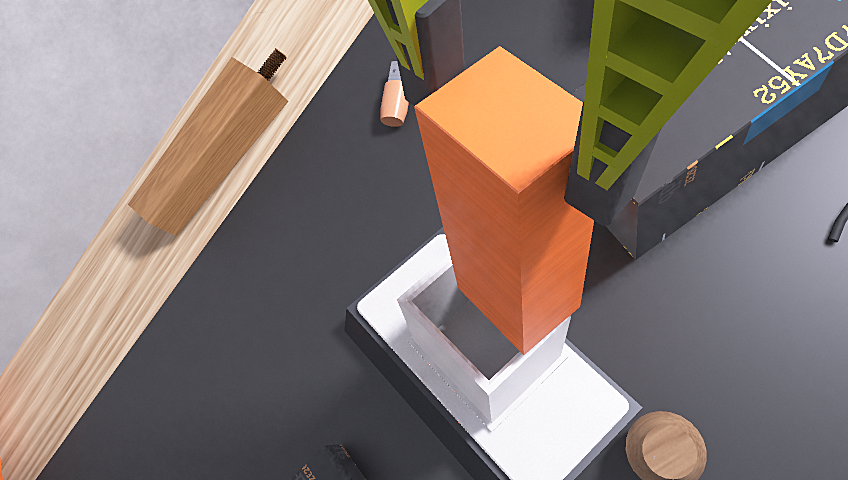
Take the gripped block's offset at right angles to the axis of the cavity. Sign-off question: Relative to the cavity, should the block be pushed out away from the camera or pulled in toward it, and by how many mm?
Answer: In toward the camera, 2.0 mm
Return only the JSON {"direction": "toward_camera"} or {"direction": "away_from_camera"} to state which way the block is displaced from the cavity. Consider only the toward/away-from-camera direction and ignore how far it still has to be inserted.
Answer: {"direction": "away_from_camera"}
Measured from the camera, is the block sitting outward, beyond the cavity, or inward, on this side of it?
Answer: Outward
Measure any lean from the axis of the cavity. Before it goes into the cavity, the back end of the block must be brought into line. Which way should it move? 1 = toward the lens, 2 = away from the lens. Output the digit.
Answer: 1
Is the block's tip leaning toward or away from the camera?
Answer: It's leaning toward the camera.
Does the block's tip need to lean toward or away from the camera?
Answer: It needs to lean away from the camera.
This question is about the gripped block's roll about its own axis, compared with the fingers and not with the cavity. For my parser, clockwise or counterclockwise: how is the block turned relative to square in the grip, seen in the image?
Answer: clockwise
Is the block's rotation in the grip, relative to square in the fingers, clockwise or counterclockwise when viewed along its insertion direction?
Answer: Clockwise
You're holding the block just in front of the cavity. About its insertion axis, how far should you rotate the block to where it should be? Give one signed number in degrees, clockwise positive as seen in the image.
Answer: -3°
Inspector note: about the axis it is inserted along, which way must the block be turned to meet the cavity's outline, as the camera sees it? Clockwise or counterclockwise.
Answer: counterclockwise
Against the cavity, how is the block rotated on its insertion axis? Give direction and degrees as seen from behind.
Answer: Clockwise 3°
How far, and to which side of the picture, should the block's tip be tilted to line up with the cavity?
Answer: 2° to the left
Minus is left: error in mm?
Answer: 11.7 mm
